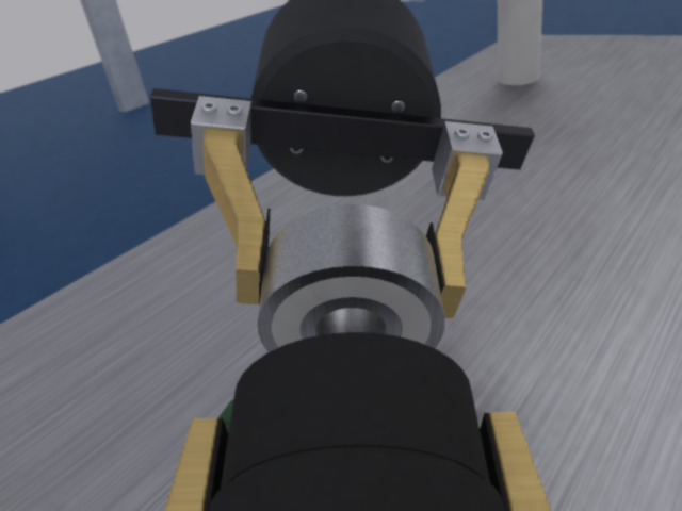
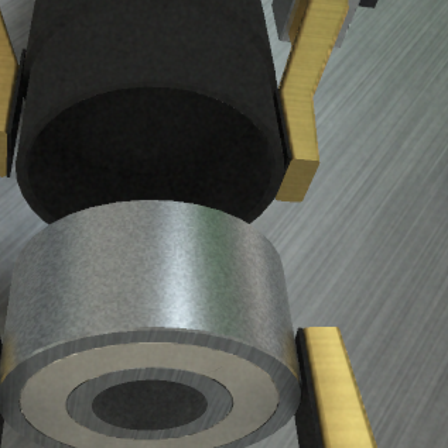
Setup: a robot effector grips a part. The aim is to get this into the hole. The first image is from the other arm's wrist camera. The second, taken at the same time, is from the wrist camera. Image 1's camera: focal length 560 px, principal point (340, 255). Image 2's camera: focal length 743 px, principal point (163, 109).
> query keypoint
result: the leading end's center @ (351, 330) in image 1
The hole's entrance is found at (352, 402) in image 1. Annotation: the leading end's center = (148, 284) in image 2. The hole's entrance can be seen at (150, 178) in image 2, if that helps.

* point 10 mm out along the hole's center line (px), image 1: (351, 363)
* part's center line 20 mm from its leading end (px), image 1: (349, 271)
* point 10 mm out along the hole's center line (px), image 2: (150, 221)
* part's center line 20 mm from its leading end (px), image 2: (149, 400)
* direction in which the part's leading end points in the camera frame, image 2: [-0.02, -0.70, 0.72]
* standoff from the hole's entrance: 21 mm
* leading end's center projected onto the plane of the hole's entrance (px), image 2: (148, 187)
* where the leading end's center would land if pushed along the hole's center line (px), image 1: (353, 409)
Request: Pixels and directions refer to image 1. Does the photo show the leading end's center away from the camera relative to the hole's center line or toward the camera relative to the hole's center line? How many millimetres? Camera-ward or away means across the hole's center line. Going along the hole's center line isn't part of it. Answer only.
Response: away, 3 mm
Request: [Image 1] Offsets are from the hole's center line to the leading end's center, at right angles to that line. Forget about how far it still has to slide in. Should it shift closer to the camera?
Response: Yes
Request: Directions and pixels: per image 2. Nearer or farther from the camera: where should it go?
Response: nearer
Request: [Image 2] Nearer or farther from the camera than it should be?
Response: farther
